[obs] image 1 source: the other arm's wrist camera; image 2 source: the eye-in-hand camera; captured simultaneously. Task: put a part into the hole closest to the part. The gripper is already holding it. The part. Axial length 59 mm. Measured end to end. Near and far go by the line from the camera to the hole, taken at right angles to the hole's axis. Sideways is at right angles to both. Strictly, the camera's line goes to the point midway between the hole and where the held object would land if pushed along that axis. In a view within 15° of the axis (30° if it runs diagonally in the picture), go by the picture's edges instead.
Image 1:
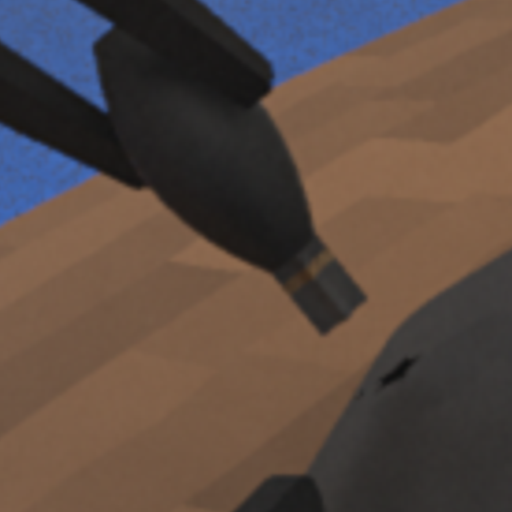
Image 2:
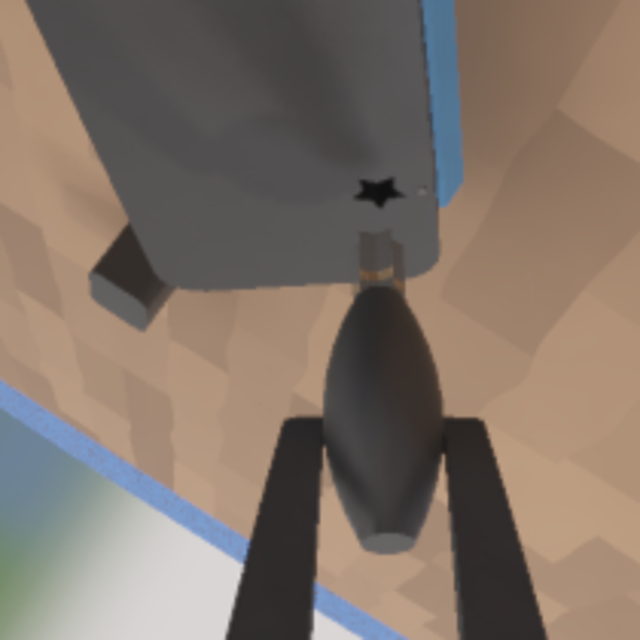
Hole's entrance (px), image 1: [396, 372]
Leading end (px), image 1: [344, 317]
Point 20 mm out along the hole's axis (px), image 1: [321, 277]
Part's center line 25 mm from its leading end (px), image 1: [246, 195]
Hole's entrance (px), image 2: [378, 192]
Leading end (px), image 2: [376, 241]
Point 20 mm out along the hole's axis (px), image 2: [378, 279]
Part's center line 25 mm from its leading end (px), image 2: [381, 360]
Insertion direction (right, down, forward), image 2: [0.00, -0.92, 0.40]
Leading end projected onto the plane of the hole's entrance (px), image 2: [376, 186]
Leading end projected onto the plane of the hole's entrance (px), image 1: [393, 378]
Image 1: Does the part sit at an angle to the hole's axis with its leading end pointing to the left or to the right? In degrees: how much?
1° right
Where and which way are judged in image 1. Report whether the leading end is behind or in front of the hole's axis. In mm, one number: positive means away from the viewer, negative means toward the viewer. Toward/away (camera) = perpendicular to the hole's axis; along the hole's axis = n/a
-2
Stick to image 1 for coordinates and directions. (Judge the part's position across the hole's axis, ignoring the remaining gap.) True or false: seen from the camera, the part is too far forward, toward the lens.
True
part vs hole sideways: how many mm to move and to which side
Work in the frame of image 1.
1 mm, right
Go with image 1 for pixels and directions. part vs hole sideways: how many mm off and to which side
1 mm, left
